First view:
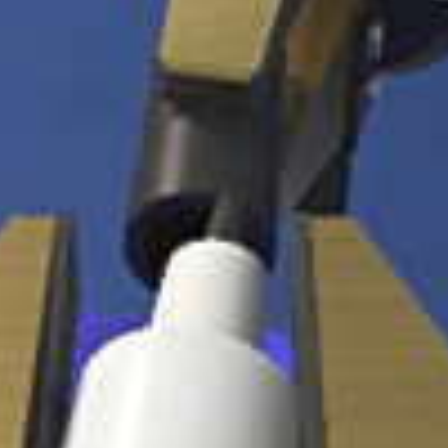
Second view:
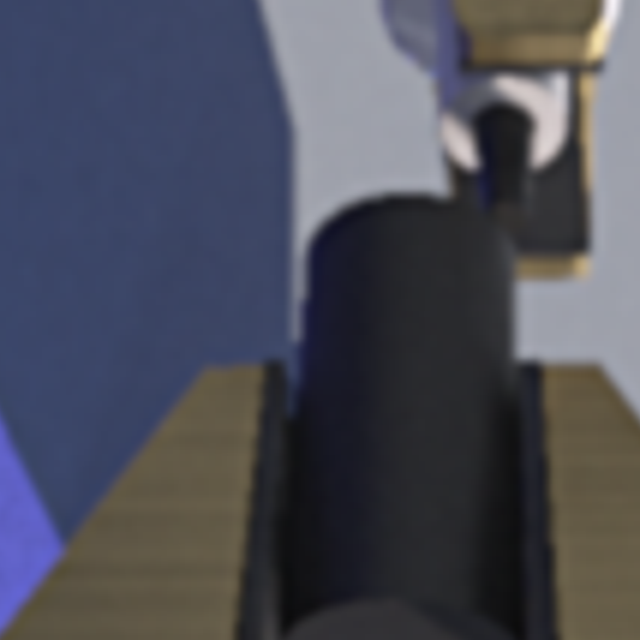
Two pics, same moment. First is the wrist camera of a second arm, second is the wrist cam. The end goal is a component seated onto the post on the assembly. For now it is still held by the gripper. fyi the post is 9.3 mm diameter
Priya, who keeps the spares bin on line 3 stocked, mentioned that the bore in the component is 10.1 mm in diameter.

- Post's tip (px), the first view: (232, 206)
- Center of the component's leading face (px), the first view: (198, 252)
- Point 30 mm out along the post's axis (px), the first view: (270, 15)
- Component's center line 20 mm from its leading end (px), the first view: (214, 118)
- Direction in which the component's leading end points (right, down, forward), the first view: [-0.09, 0.61, -0.79]
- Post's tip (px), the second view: (506, 219)
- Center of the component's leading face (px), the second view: (409, 261)
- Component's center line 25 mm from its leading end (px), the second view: (402, 584)
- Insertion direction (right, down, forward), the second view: [0.02, -0.70, 0.71]
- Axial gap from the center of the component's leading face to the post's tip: 1 mm
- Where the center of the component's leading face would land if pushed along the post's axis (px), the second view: (409, 255)
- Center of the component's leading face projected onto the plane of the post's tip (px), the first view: (197, 256)
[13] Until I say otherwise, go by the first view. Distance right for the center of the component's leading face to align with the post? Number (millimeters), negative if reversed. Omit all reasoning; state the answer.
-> 2
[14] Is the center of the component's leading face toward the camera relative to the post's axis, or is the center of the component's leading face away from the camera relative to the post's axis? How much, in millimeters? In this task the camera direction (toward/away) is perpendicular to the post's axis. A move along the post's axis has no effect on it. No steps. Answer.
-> Away, 7 mm
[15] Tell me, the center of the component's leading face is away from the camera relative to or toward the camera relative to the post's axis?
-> Away
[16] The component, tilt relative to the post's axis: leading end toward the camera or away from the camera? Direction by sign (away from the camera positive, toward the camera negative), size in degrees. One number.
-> -1.3
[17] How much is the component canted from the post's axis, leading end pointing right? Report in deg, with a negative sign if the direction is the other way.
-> 3.9
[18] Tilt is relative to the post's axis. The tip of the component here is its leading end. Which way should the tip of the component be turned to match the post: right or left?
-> Left
